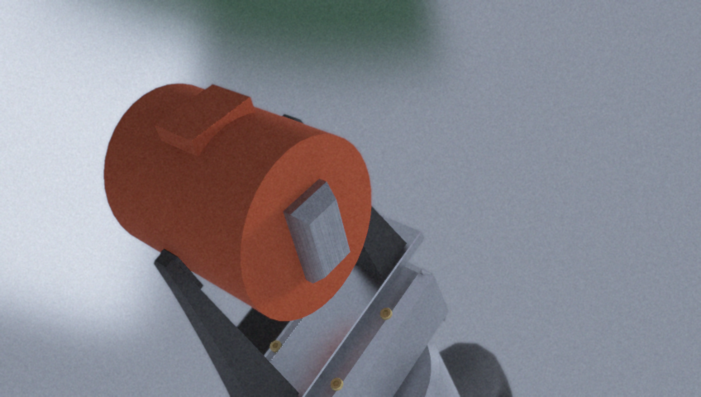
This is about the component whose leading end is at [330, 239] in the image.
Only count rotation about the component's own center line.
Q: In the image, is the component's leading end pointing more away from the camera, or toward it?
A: toward
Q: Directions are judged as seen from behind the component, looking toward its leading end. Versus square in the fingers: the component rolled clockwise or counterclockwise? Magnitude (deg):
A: counterclockwise, 12 deg
